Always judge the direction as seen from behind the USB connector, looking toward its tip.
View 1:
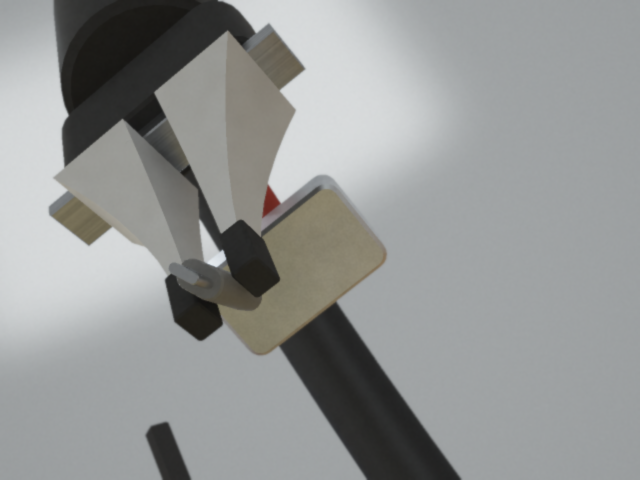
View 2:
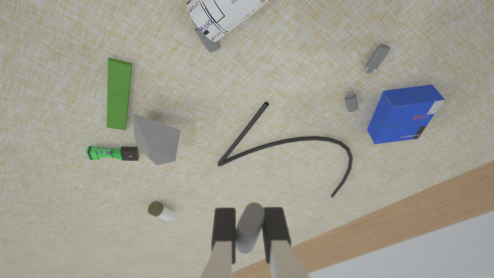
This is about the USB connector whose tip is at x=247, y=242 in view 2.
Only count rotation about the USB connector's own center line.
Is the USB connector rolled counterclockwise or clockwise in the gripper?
Clockwise
